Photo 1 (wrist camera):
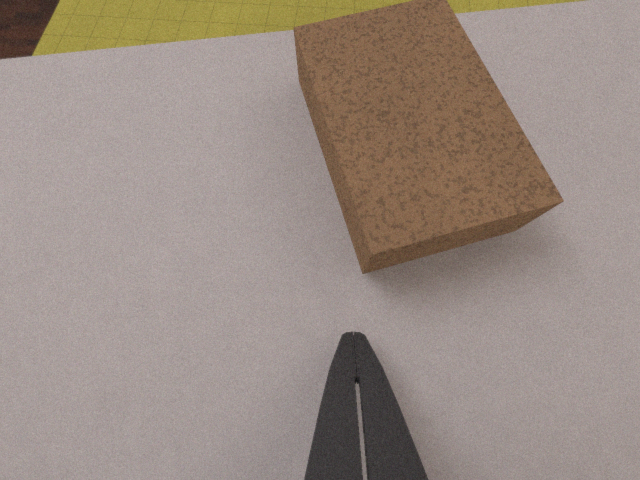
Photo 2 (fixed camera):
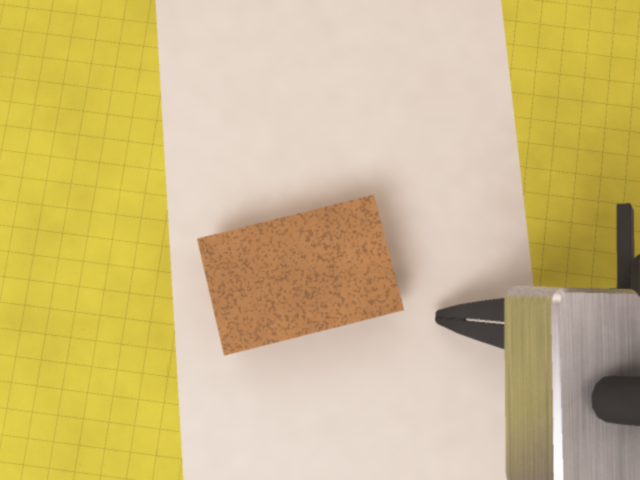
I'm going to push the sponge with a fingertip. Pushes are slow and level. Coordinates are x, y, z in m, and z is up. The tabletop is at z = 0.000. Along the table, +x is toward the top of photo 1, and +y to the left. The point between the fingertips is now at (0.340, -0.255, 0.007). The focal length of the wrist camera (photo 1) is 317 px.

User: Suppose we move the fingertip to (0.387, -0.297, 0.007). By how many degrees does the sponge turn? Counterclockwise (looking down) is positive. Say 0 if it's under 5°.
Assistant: 12

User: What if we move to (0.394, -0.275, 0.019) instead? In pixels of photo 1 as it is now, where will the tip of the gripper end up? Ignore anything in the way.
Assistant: (401, 192)

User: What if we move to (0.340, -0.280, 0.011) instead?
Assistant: (421, 334)

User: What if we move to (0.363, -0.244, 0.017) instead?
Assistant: (324, 271)

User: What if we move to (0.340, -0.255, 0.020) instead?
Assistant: (355, 333)
